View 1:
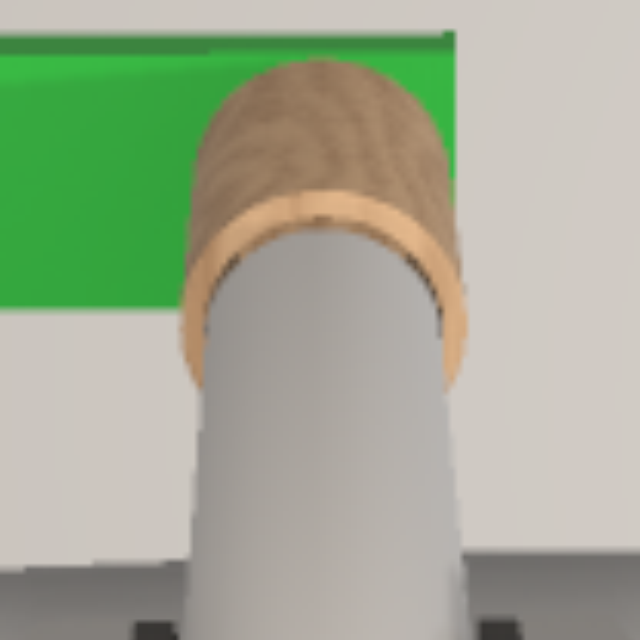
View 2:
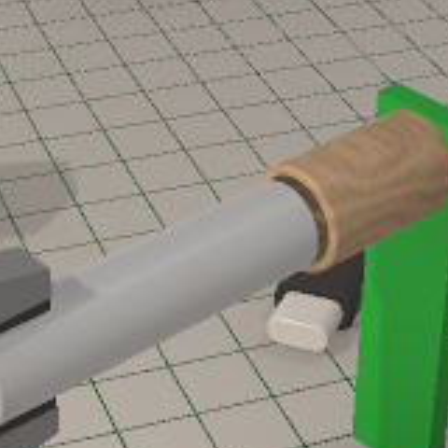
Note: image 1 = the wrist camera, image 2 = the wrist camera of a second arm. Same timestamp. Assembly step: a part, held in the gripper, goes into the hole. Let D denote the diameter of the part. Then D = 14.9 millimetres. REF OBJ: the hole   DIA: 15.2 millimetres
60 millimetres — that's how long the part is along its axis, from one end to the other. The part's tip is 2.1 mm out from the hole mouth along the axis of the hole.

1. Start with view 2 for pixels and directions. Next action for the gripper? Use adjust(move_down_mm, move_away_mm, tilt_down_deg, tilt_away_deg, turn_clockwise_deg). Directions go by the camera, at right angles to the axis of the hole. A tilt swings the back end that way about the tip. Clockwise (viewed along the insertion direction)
adjust(0.0, -0.1, 0, 0, 0)
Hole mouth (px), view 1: (323, 329)
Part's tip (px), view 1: (323, 341)
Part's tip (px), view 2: (284, 225)
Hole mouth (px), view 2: (294, 220)
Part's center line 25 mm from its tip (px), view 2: (162, 285)
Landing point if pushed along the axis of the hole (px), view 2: (294, 220)
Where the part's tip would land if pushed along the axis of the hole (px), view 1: (323, 329)

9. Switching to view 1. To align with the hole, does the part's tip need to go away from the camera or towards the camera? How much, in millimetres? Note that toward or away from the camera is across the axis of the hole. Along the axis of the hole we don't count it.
0.0 mm
